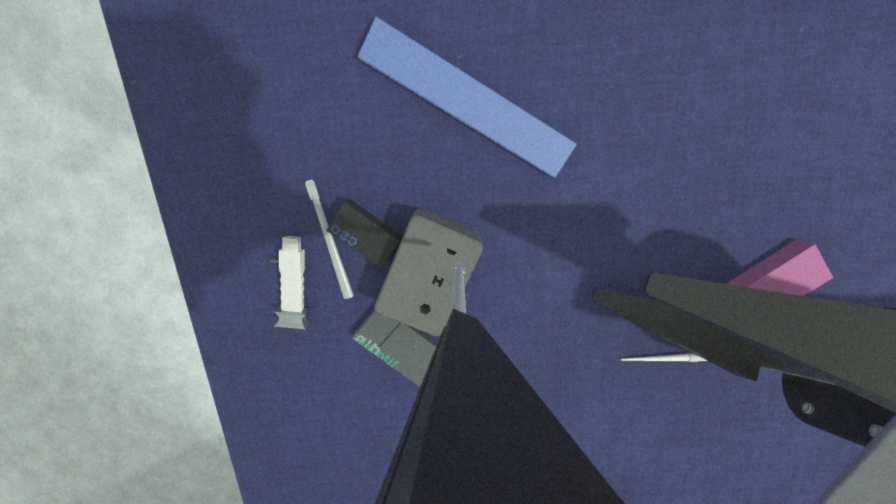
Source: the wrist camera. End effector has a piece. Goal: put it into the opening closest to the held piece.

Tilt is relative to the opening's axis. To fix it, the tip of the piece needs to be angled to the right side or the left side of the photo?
It needs to be angled to the left side.
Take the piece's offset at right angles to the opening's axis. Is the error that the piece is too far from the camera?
No
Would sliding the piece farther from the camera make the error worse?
No
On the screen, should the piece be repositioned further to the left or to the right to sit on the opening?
It should be repositioned further to the left.
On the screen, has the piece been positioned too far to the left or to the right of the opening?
It has been positioned too far to the right.
